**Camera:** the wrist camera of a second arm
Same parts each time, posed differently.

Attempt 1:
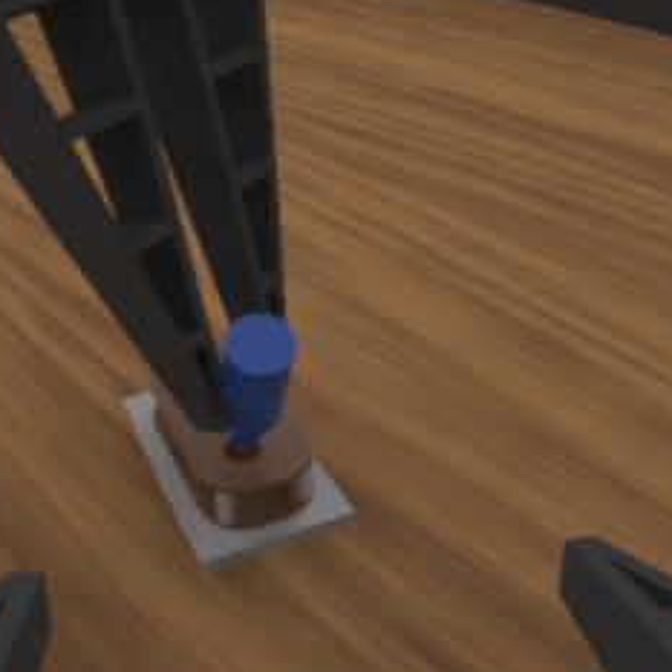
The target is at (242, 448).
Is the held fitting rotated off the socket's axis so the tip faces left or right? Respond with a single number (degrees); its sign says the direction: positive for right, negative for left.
-6
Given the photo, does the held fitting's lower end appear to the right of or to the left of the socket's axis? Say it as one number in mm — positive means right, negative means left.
1.2

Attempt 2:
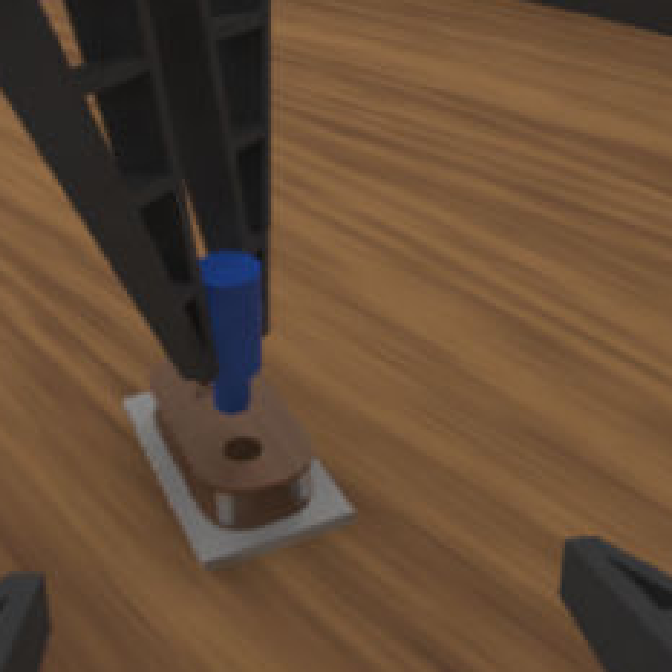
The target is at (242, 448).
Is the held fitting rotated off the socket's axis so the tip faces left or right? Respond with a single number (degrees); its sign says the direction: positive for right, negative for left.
-1
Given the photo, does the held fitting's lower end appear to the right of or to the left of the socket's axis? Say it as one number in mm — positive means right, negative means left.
-2.0

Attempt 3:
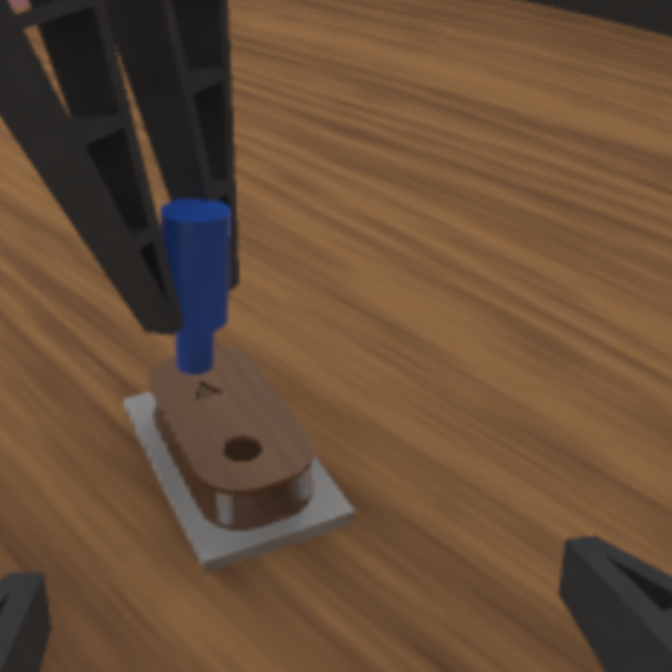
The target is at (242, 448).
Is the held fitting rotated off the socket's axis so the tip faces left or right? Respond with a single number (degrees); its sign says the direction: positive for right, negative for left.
-5
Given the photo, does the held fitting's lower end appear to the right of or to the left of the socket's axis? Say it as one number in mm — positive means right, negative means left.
-10.6

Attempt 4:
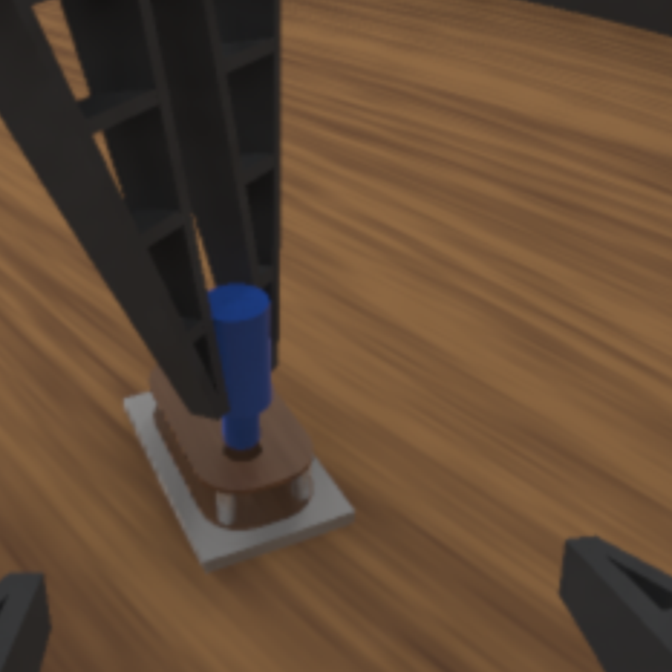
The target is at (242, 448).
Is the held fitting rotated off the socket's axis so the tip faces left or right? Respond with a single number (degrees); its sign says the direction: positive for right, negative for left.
0
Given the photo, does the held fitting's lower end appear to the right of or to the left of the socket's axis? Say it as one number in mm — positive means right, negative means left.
0.0
